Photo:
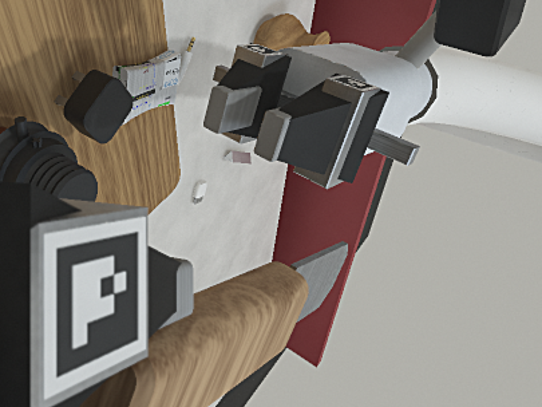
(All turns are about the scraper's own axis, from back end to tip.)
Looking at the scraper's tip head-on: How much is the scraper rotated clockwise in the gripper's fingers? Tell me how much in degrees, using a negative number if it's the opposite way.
-22
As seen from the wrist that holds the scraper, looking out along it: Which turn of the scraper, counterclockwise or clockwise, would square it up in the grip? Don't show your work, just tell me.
Counterclockwise
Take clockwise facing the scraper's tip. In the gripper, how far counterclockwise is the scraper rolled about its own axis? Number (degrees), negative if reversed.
22
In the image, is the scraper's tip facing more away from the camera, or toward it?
Away
